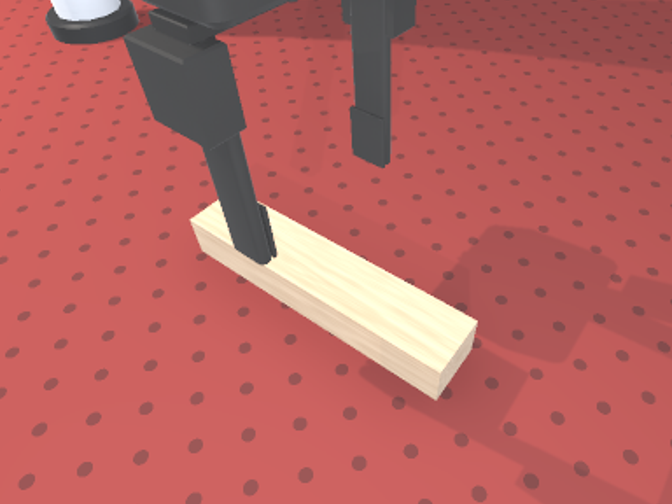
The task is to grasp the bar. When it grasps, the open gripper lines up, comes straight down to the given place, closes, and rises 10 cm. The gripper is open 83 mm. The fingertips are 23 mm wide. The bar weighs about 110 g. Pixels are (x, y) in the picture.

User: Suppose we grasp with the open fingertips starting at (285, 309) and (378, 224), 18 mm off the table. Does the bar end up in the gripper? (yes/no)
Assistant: yes
